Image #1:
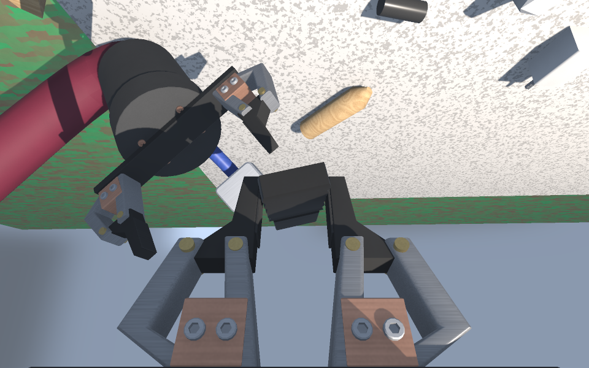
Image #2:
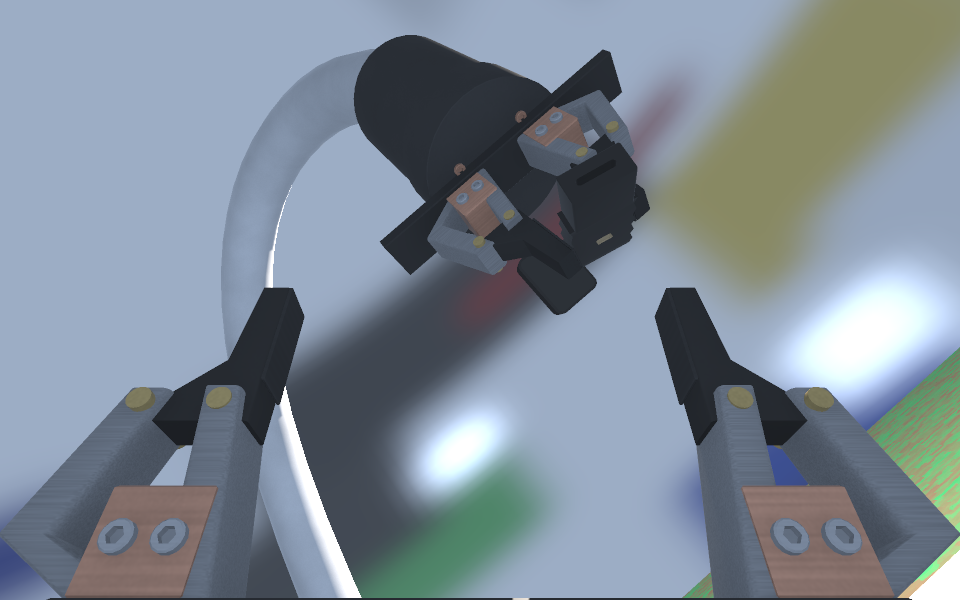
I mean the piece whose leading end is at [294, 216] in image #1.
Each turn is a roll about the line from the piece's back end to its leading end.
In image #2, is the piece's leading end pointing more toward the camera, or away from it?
Toward

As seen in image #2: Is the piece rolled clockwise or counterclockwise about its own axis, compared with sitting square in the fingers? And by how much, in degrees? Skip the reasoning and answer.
12.9 deg clockwise

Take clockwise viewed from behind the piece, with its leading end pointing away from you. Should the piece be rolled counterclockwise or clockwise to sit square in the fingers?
Clockwise

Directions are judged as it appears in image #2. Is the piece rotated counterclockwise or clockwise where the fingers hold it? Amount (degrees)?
12.9 deg clockwise
